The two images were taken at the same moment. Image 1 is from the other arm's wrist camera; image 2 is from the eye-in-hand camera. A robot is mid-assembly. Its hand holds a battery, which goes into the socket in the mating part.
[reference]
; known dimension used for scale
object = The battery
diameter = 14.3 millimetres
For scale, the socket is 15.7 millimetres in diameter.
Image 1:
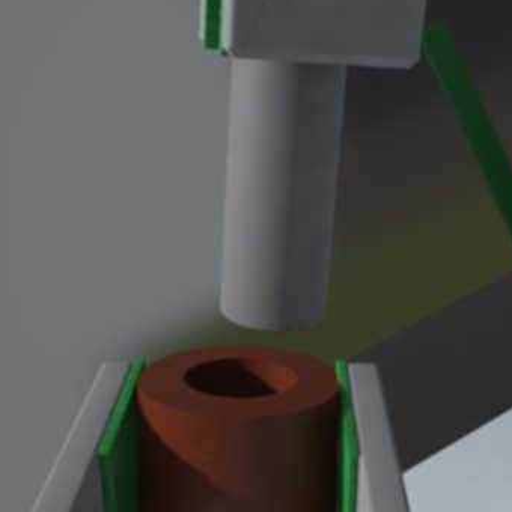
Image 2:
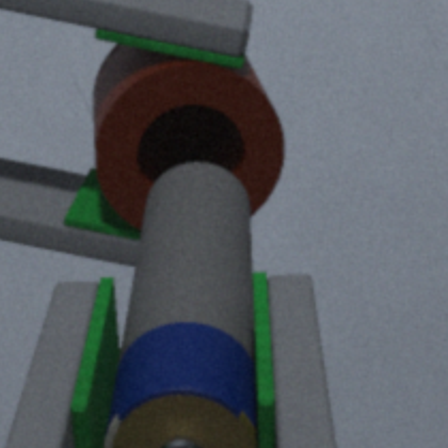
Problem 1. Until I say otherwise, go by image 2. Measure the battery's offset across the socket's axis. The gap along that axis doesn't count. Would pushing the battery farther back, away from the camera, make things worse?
Yes
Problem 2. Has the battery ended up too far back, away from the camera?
Yes
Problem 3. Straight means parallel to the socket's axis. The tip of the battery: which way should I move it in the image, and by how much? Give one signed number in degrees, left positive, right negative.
8°
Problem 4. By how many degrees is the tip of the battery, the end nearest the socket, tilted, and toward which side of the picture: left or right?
8° to the right
